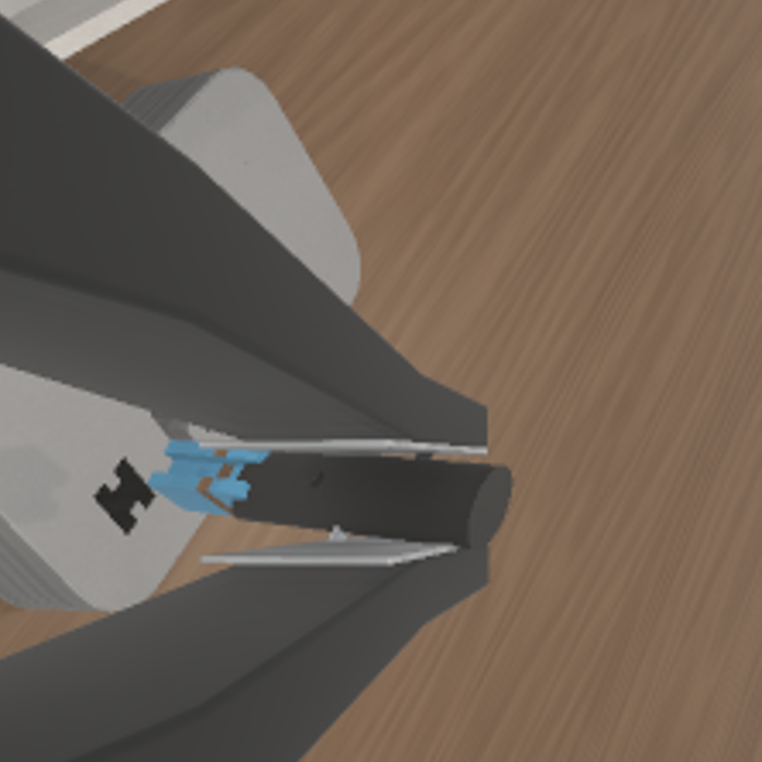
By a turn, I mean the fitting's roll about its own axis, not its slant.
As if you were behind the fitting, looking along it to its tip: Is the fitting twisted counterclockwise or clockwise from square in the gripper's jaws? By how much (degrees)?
Clockwise, 31°
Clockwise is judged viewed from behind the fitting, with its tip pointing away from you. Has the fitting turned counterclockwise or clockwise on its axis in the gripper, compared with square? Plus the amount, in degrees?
Clockwise, 31°
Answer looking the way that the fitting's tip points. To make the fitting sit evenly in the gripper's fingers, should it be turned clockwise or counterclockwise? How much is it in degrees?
Counterclockwise, 31°
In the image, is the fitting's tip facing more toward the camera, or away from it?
Away
